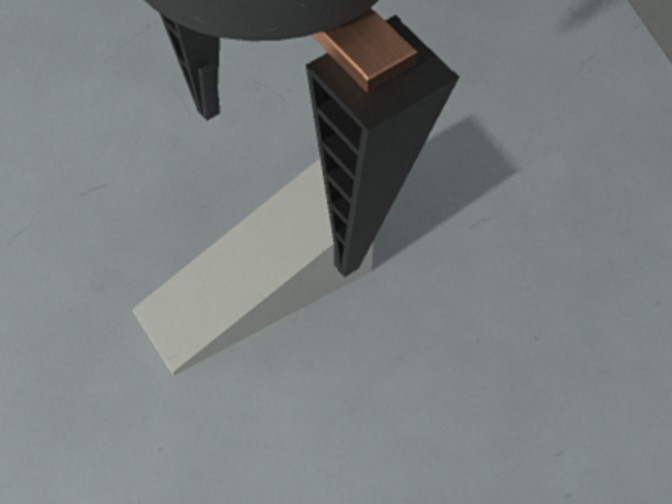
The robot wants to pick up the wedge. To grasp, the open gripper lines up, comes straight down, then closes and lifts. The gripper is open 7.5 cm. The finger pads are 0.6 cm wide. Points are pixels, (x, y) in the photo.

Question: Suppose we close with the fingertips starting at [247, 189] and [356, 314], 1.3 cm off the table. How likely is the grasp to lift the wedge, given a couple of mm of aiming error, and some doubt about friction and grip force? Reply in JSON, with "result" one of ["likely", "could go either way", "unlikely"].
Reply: {"result": "likely"}
